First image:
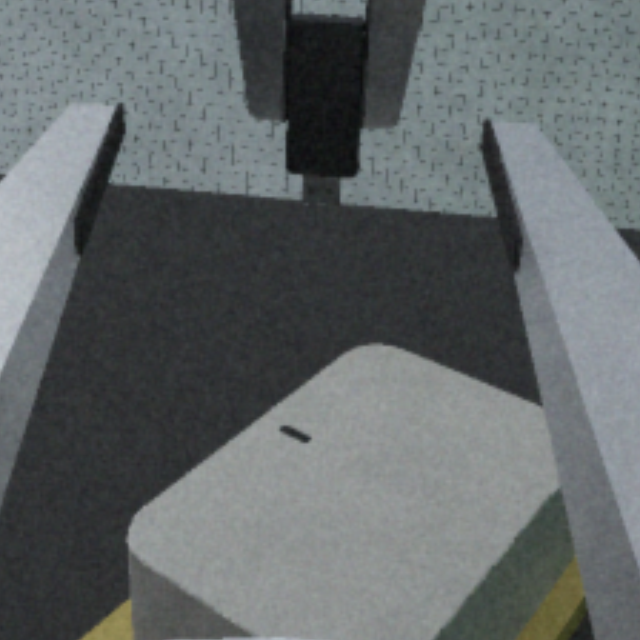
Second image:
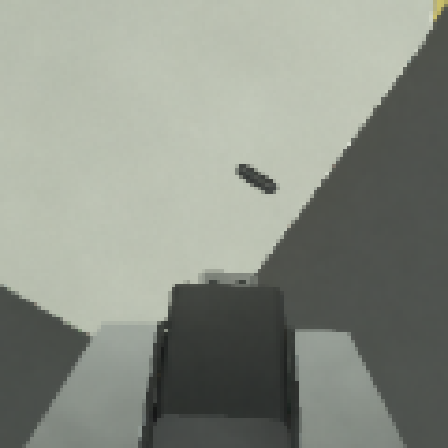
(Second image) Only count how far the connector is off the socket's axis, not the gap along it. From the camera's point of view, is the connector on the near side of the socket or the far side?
The near side.

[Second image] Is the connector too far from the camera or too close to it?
Too close to the camera, by 8 mm.

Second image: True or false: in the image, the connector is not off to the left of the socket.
False

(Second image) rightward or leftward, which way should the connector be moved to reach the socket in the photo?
rightward

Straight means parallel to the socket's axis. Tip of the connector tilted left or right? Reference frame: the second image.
Right

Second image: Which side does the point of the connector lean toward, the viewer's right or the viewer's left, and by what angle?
The viewer's right, 2.0°

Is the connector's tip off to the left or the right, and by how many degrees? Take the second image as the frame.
The right, 2.0°

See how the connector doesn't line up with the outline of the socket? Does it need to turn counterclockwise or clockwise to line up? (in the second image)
clockwise

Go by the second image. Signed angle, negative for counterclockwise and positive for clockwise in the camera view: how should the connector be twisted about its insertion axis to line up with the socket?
31.2°

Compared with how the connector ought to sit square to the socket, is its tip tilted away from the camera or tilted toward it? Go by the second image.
Toward it

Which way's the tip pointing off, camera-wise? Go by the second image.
Toward the camera.

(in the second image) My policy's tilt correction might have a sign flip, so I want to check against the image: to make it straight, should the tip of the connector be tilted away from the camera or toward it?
The tip should be tilted away from the camera.
